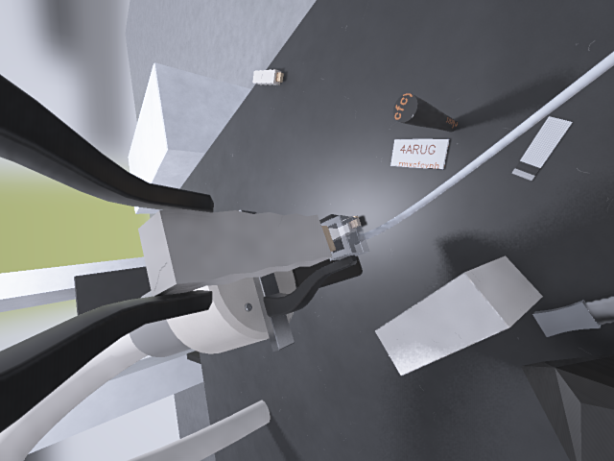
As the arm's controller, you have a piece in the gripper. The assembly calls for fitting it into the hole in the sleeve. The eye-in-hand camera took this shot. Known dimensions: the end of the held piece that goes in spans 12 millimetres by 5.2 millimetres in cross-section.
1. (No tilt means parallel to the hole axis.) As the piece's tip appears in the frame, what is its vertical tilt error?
Tip tilted up
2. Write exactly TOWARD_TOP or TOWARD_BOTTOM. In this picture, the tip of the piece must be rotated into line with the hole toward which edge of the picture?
TOWARD_BOTTOM
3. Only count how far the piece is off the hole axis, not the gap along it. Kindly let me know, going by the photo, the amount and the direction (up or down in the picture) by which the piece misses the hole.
Down, 1 mm
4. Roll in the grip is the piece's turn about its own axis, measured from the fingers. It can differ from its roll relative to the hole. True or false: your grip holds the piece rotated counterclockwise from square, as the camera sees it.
True
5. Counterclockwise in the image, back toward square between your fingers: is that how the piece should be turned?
No
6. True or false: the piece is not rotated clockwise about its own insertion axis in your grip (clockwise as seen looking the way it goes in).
True
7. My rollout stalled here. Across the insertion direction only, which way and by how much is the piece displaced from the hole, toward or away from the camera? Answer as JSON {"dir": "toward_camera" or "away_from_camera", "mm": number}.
{"dir": "toward_camera", "mm": 2}
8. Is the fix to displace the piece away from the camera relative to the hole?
Yes
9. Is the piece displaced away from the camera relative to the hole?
No
